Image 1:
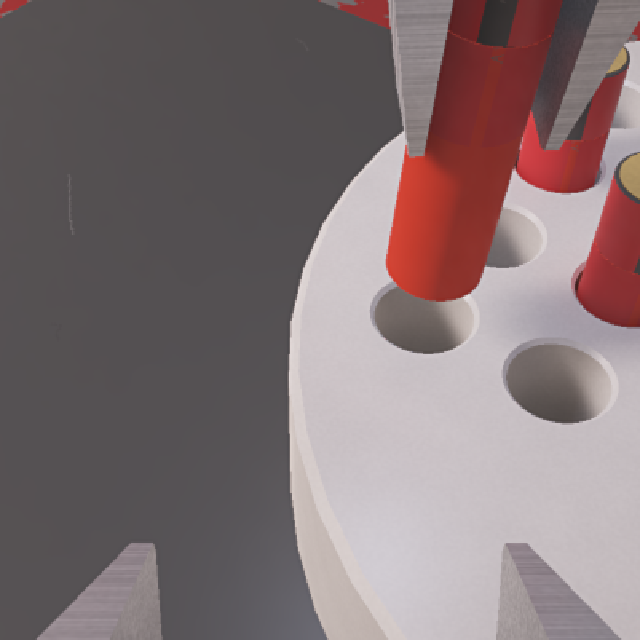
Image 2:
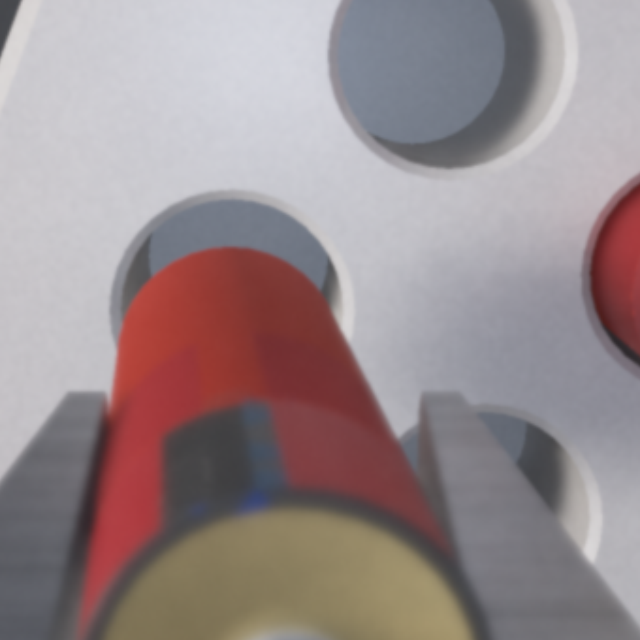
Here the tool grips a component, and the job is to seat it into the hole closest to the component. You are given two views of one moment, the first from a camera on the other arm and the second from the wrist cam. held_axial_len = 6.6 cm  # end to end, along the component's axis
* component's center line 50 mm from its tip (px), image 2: (266, 571)
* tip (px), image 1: (433, 267)
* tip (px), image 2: (229, 356)
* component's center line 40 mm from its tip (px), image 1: (478, 74)
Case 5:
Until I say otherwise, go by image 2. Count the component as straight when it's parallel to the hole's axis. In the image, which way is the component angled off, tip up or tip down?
Tip up
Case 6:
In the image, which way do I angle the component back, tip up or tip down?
Tip down
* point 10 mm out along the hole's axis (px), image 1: (430, 276)
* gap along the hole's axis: 13.4 mm
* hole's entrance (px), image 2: (231, 311)
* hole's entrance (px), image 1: (424, 313)
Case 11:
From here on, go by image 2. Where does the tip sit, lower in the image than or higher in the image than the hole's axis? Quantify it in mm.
lower, 1.5 mm
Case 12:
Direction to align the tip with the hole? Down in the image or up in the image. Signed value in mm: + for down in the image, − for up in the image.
-1.5
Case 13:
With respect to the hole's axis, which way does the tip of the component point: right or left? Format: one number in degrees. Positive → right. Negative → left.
-3
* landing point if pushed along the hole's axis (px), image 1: (426, 318)
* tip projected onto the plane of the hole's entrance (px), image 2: (232, 327)
